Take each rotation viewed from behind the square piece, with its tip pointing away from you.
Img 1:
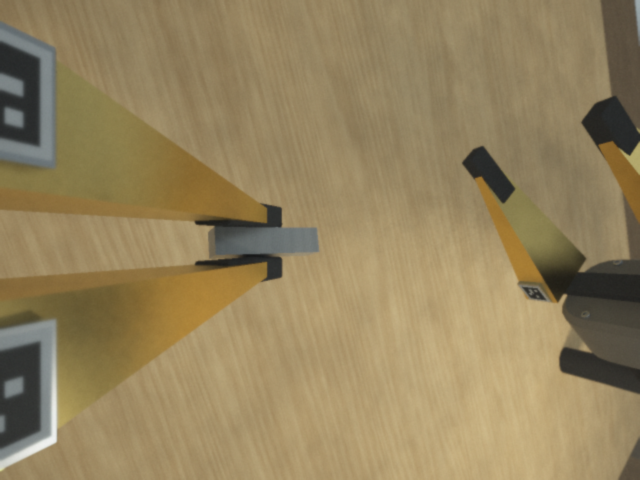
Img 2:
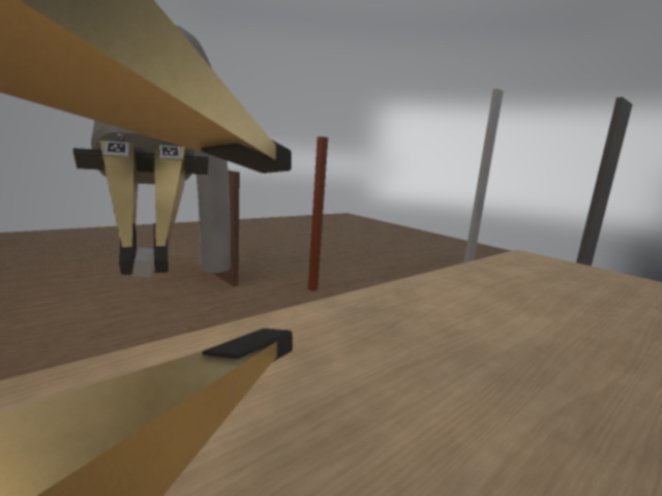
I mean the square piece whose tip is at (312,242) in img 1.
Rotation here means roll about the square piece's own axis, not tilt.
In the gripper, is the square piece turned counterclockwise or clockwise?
counterclockwise
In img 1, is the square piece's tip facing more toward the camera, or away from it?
away
